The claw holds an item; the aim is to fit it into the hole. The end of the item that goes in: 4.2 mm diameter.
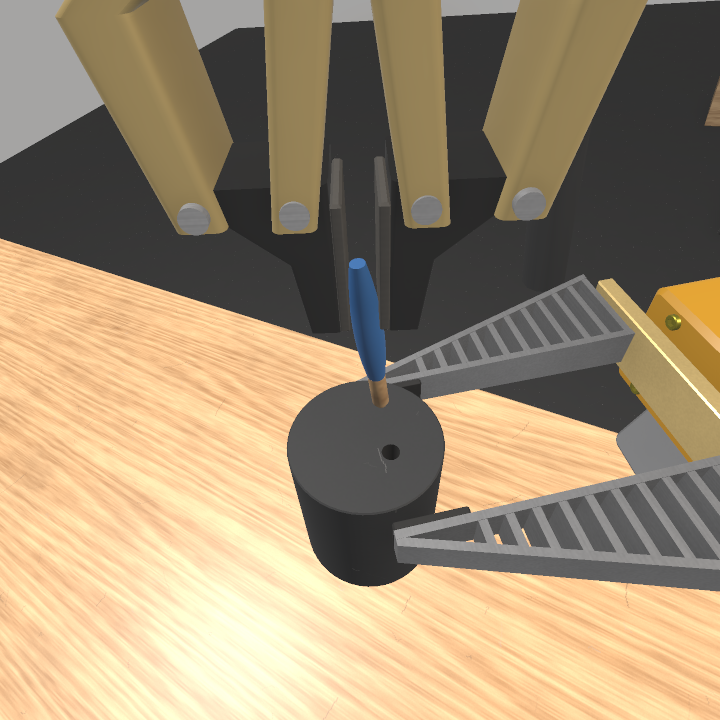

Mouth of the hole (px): (390,452)
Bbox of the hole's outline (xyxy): [381, 444, 400, 460]
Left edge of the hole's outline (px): (381,451)
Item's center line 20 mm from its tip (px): (372,352)
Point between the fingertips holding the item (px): (364,302)
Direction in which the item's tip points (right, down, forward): [0.13, 0.64, 0.75]
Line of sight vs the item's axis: 35°
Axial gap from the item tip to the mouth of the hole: 11.9 mm
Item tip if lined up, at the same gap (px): (391,425)
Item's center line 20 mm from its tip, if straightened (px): (380,348)
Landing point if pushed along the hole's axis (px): (381,430)
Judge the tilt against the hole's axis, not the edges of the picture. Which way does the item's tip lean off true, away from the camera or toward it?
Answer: Away
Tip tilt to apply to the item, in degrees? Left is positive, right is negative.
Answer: +5°
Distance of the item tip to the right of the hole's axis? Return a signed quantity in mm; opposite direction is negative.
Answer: -2.6
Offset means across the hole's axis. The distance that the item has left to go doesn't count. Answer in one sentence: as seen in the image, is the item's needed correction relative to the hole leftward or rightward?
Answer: Its needed correction is rightward.
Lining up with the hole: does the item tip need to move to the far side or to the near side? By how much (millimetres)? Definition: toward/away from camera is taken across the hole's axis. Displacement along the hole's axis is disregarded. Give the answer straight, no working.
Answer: 6.8 mm to the near side
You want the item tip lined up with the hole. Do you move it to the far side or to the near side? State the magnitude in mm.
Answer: 6.8 mm to the near side
